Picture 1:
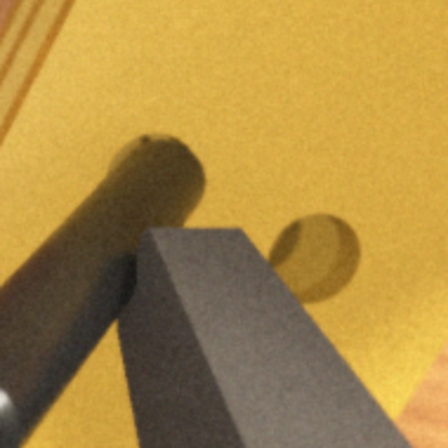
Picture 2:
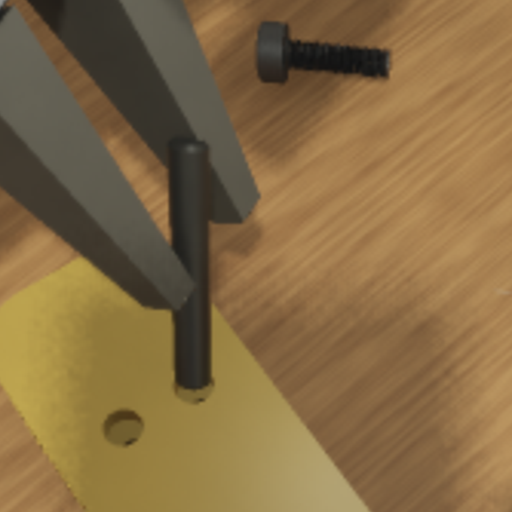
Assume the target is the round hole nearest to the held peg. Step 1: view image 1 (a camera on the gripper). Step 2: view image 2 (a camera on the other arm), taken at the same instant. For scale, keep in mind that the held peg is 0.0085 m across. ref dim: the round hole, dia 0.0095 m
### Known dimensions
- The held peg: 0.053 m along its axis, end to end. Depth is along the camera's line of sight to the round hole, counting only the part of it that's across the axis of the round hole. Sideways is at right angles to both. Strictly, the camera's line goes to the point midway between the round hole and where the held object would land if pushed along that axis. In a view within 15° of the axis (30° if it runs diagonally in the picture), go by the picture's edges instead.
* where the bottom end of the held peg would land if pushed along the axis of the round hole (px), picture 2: (194, 387)
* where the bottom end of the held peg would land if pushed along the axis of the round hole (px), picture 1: (157, 175)
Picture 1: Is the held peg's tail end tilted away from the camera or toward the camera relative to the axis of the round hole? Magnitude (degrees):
25° toward
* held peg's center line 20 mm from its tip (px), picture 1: (103, 250)
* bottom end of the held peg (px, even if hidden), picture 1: (163, 178)
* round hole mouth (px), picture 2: (193, 385)
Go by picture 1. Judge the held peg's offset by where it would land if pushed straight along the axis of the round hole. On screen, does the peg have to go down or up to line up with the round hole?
Down
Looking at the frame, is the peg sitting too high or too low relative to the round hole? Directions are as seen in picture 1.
Too high
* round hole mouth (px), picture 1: (152, 180)
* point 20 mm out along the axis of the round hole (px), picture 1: (225, 215)
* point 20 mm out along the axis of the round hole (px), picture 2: (178, 335)
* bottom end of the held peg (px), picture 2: (192, 383)
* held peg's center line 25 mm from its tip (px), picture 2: (190, 277)
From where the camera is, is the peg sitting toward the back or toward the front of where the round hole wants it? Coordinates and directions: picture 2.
front
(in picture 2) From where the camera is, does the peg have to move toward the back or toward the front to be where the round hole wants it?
back
